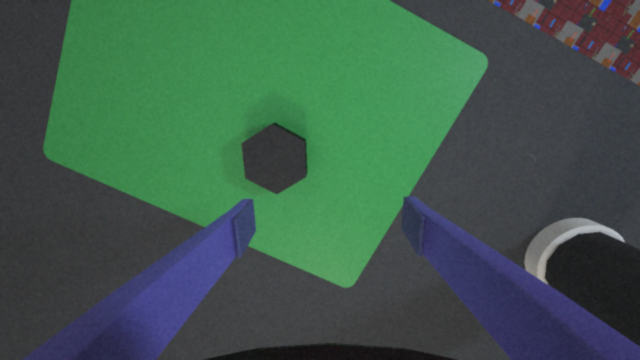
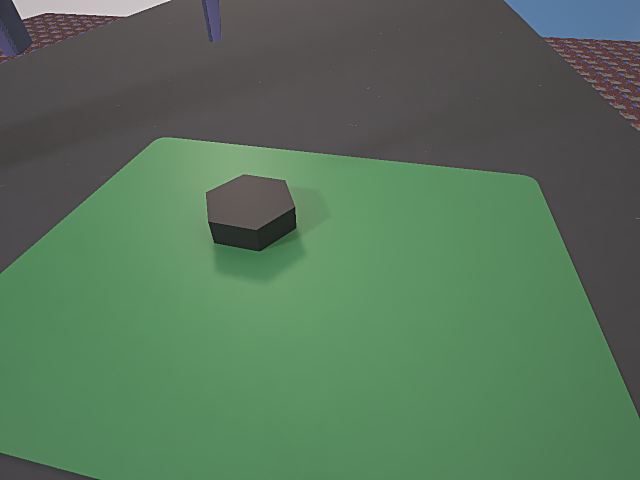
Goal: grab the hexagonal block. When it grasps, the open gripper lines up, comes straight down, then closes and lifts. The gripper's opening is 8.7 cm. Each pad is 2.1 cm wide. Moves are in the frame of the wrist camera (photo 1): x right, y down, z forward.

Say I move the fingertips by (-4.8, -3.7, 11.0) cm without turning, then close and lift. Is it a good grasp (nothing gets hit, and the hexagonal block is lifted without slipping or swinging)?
Yes.

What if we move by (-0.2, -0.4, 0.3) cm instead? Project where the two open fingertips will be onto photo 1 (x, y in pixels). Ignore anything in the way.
(252, 207) and (396, 205)

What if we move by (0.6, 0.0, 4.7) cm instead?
(277, 206) and (390, 205)

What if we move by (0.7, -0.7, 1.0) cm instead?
(269, 201) and (407, 199)

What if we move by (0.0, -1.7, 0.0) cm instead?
(254, 186) and (402, 184)

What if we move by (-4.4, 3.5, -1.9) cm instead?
(160, 287) and (327, 287)

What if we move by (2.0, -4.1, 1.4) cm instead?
(290, 148) and (426, 145)

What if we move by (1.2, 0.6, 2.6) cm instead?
(280, 218) and (407, 216)

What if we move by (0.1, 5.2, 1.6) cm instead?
(262, 290) and (396, 290)
